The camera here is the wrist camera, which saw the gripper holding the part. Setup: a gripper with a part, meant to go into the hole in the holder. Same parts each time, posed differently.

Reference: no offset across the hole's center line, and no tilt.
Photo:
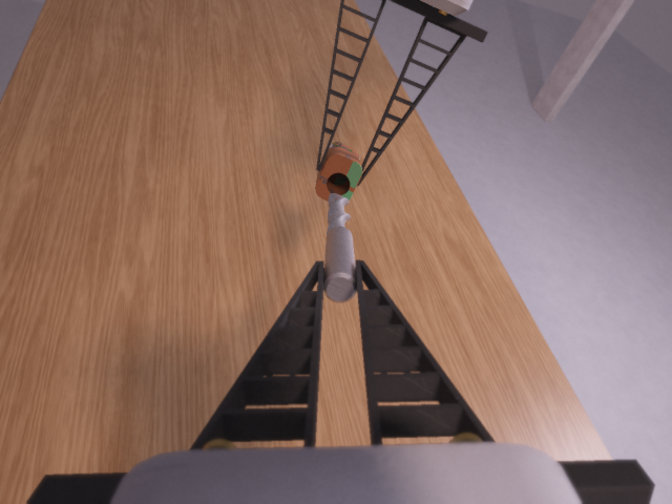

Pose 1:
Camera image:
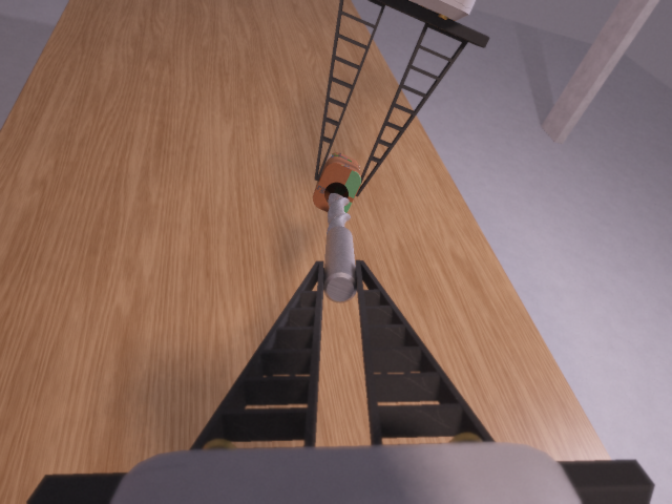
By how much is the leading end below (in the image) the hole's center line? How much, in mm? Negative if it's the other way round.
-2

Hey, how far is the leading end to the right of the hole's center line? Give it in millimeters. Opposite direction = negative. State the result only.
+2
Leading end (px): (338, 199)
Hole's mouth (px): (336, 194)
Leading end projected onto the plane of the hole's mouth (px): (339, 190)

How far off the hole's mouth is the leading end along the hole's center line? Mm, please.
Can't tell exactly when looking along the axis: probably 10 to 40 mm. A look from the side would help.

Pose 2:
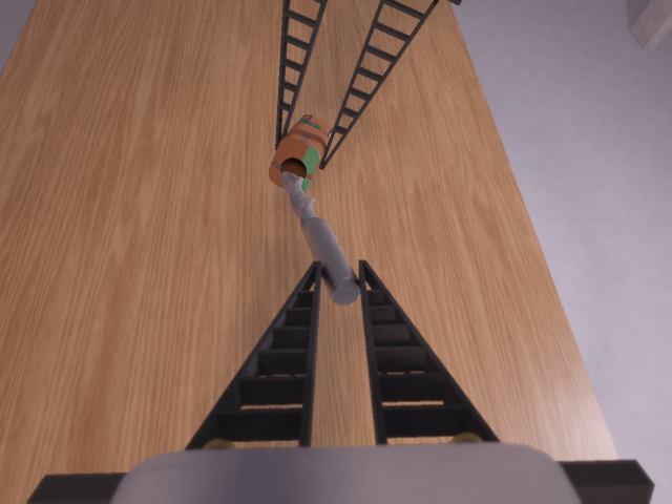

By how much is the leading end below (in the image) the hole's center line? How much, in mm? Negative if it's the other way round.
+2

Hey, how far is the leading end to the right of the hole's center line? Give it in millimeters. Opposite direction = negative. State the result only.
0
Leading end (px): (290, 177)
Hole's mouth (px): (293, 170)
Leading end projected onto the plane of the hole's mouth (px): (293, 173)
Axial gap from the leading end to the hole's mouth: 6 mm

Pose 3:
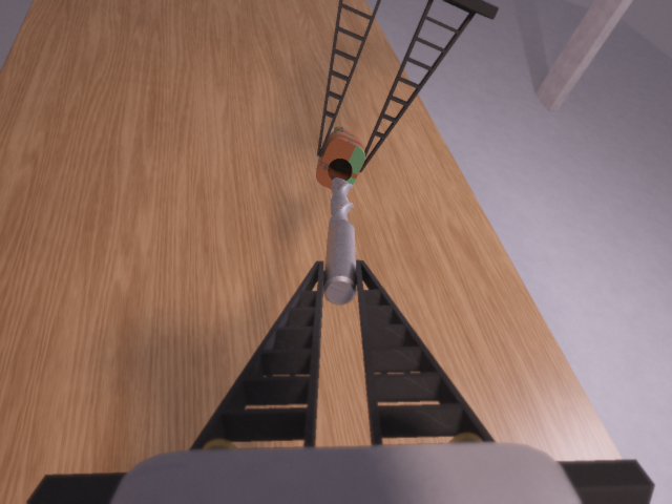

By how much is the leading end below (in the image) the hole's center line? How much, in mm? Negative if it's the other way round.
+2

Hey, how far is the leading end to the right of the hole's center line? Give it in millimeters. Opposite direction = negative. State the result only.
+1
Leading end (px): (342, 184)
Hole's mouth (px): (340, 170)
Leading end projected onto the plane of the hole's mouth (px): (342, 173)

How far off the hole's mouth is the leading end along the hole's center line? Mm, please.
Can't tell exactly when looking along the axis: probably 11 to 41 mm. A look from the side would help.

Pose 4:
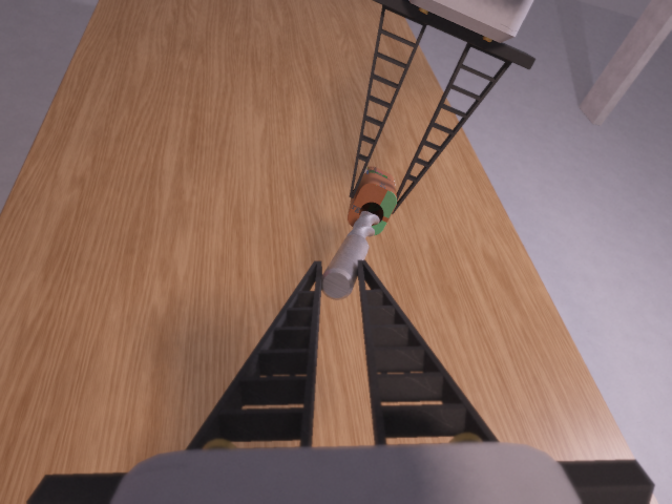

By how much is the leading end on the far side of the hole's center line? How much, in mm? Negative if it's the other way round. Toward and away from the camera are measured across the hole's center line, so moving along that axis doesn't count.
-4

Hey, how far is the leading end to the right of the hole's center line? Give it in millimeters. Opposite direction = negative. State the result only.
-1
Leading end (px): (370, 217)
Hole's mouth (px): (371, 213)
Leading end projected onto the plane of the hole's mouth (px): (370, 208)
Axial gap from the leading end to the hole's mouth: 19 mm

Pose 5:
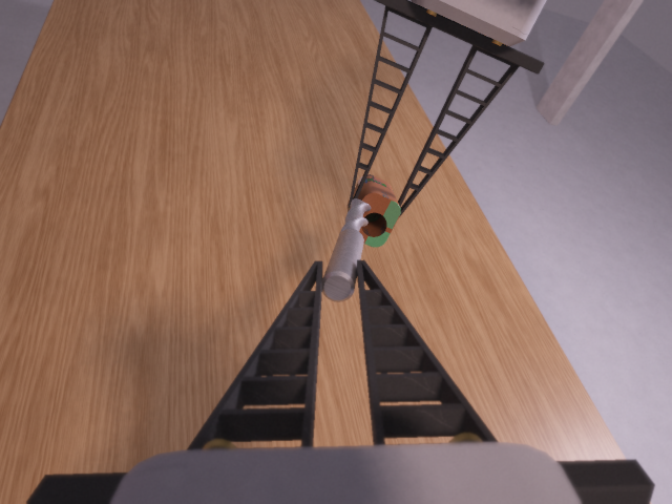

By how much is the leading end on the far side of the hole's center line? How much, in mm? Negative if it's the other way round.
-14

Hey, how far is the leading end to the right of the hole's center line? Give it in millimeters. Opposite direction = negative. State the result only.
-5
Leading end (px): (361, 205)
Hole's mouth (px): (374, 225)
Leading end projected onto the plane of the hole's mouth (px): (360, 203)
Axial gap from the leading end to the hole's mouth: 2 mm

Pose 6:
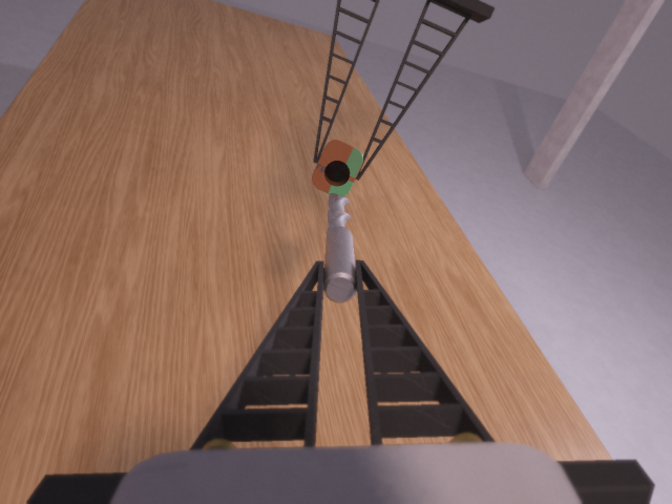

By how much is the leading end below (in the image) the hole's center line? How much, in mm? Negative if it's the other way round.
+13

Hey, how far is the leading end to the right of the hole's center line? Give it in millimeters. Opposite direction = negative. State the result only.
+1
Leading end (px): (338, 199)
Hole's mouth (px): (337, 173)
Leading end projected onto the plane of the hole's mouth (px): (338, 197)

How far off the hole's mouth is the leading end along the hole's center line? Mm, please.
Can't tell exactly when looking along the axis: probably 0 to 27 mm. A look from the side would help.
